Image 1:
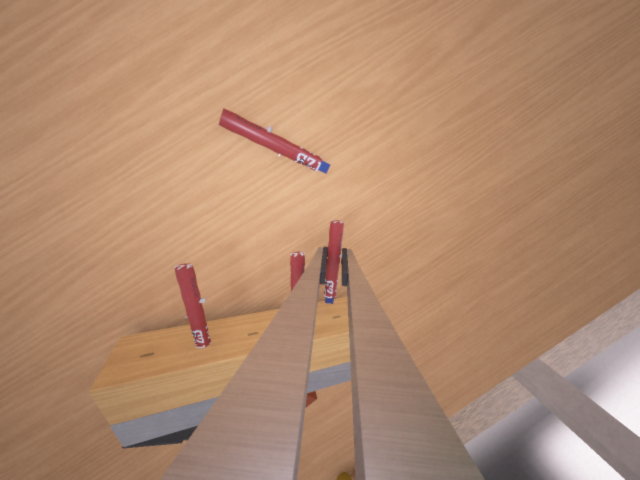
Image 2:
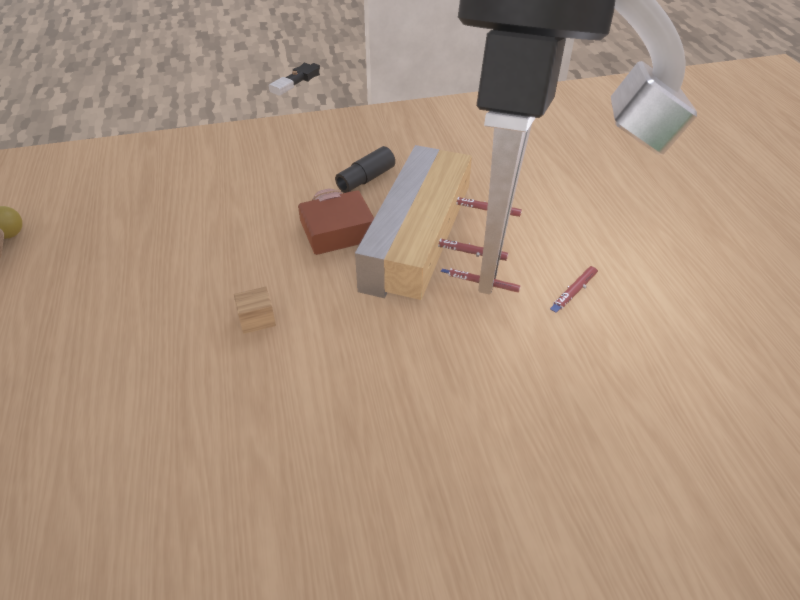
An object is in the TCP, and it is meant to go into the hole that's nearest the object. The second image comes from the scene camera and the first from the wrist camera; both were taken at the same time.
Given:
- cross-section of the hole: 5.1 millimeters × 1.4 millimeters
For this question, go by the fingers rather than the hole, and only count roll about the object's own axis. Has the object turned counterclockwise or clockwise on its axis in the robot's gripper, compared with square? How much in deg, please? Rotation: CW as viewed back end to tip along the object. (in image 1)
Can't tell exactly from this view: probably between 13° clockwise and 19° counterclockwise. A closer look or another angle would help.

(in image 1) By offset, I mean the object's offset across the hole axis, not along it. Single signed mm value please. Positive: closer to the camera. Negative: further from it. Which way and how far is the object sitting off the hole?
-2.7

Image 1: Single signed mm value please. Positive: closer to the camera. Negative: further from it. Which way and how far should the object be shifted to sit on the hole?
2.7

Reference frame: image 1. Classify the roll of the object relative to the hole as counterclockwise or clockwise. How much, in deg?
Can't tell exactly from this view: probably between 31° clockwise and 1° counterclockwise. A closer look or another angle would help.
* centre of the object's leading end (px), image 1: (329, 303)
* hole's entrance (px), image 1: (336, 316)
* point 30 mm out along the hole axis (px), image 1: (342, 268)
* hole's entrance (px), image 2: (429, 265)
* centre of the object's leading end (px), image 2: (441, 270)
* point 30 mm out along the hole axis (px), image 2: (481, 277)
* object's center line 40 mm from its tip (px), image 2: (510, 286)
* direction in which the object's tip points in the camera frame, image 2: [-0.94, -0.24, 0.22]
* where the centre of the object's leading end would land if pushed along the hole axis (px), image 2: (430, 267)
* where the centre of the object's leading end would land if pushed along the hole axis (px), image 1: (328, 312)
